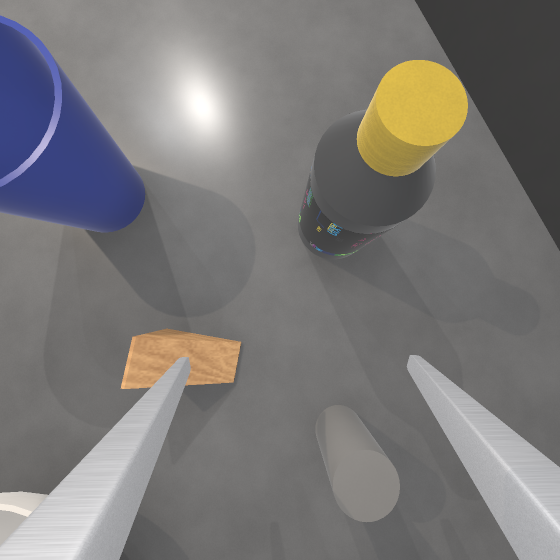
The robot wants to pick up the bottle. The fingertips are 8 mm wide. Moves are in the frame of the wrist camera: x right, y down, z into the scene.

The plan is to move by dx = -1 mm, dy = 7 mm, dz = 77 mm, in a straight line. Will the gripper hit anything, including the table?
Yes.

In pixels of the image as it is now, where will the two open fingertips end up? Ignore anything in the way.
[226, 337] and [352, 336]

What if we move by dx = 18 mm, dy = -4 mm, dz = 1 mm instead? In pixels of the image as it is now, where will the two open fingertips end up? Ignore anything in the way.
[231, 352] and [448, 350]

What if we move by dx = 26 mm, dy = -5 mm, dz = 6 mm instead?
[252, 346] and [458, 345]
